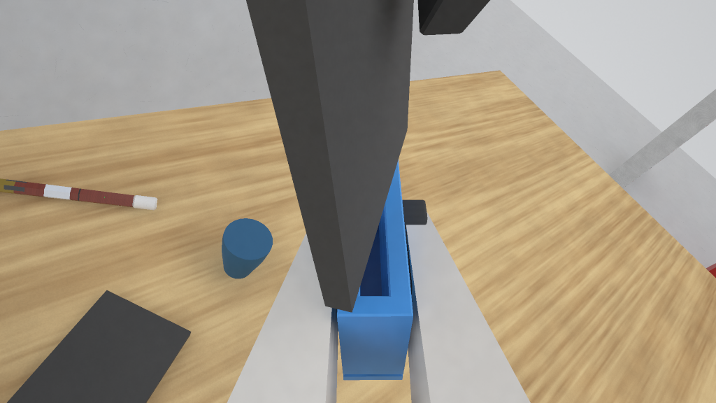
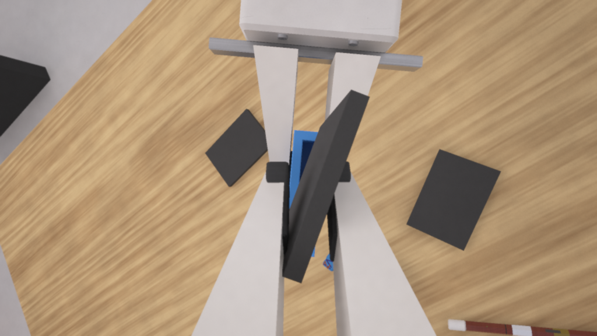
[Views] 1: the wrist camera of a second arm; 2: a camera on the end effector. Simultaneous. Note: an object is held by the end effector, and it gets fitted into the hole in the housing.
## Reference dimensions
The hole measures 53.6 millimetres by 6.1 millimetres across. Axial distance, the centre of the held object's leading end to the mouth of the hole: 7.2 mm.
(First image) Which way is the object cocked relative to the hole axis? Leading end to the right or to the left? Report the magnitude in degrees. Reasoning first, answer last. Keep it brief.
Leading end at x=372, y=204
30 mm back along its center line: x=368, y=97
If it were straight, that would be at x=374, y=90
The difference has a component of 6.4 px to the left
At about 5.7 px/mm, that's 6.4 / 5.7 = 1.1 mm
Its back end leans asin(1.1 / 30) = 2° that way, so its leading end points to the right
So: 2° right

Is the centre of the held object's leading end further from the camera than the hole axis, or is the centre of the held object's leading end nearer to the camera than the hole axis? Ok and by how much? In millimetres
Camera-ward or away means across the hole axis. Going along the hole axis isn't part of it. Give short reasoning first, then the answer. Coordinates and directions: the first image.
Leading end at x=372, y=204, hole at x=371, y=201
Gap along the axis ≈ 7.2 mm
Pushed straight in, it lands at x=372, y=224
Its miss has a component of 23.0 px nearer to the camera
Scale that way ≈ 3.04 px/mm
Offset = 23.0 / 3.04 = 7.6 mm
So: 7.6 mm nearer

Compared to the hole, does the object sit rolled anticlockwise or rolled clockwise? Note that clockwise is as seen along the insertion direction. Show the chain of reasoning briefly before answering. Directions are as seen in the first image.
Across its leading end, its midline runs from x=361, y=202 to x=384, y=206
Matched to the hole, that would run from x=360, y=205 to x=384, y=204
So it's rolled about 16° clockwise
So: Clockwise

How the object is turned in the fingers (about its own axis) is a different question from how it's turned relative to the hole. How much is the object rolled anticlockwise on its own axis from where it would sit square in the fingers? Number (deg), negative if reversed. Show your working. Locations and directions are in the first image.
Across its leading end, its midline runs from x=361, y=202 to x=384, y=206
Square in the fingers, that would run from x=360, y=205 to x=384, y=203
So it's rolled about 21° clockwise
So: -21

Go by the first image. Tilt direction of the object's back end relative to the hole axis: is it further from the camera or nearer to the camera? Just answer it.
Nearer

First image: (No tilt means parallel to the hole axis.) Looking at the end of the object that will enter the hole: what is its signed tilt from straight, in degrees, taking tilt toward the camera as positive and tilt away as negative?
-4°
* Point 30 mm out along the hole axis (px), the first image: x=373, y=100
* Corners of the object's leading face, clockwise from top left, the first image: x=387, y=127, x=407, y=130, x=352, y=313, x=325, y=306
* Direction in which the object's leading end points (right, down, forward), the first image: [0.05, 0.63, 0.78]
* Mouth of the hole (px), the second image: x=304, y=194
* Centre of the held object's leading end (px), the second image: x=306, y=180
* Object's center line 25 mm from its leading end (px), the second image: x=310, y=181
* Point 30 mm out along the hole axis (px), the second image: x=305, y=203
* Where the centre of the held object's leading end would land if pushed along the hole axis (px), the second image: x=305, y=179

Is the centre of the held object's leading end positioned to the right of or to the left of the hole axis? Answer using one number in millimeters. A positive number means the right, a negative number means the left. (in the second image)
0.7

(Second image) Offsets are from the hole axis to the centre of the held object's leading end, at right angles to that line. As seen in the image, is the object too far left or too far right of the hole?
Too far right
